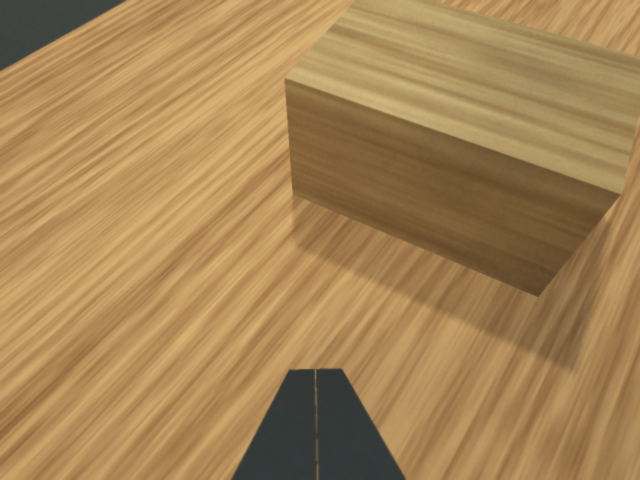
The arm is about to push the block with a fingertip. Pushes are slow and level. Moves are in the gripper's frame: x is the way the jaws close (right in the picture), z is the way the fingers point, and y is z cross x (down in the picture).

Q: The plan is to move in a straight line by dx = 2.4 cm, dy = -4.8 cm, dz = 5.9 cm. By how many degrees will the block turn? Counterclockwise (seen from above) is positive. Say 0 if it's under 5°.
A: -26

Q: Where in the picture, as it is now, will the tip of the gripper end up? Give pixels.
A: (382, 155)

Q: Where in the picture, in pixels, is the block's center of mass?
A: (451, 134)

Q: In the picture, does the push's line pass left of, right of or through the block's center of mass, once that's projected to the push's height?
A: Left of it
